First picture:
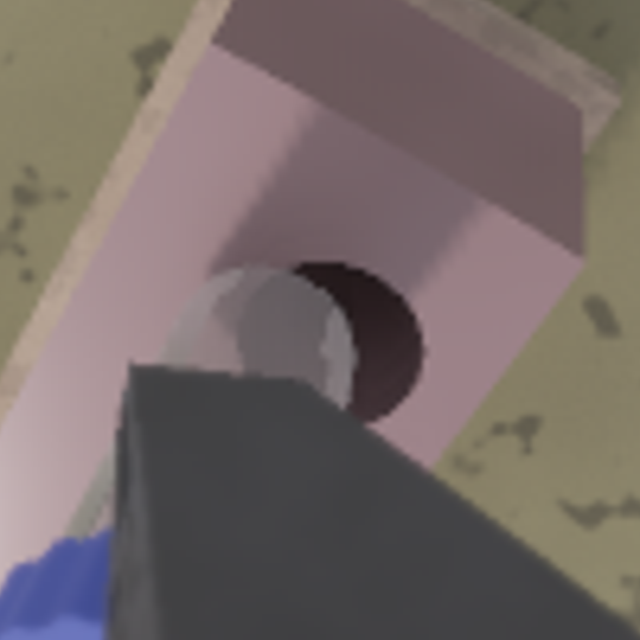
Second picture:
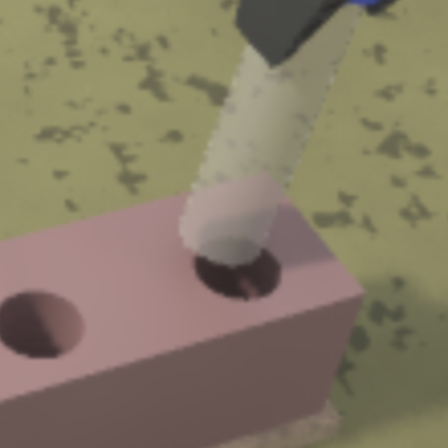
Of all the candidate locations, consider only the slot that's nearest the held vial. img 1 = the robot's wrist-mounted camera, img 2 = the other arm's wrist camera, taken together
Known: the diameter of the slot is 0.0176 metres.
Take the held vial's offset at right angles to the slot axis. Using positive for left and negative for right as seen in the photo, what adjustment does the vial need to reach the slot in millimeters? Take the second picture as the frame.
-5.1 mm

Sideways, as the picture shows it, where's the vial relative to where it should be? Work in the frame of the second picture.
Too far left

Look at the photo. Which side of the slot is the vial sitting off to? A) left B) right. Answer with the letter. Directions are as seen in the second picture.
A

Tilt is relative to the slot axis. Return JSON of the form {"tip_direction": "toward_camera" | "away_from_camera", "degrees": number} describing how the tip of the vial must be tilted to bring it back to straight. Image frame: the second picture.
{"tip_direction": "away_from_camera", "degrees": 9}

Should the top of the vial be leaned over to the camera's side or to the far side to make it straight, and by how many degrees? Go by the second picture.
To the camera's side, 9 degrees.

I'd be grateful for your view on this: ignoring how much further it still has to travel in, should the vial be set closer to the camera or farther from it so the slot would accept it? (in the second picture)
closer

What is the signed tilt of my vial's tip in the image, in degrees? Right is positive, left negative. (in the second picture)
-6°

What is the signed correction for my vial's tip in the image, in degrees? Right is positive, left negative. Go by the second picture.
6°

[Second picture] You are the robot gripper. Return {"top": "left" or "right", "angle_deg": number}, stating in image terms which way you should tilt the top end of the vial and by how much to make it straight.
{"top": "left", "angle_deg": 6}
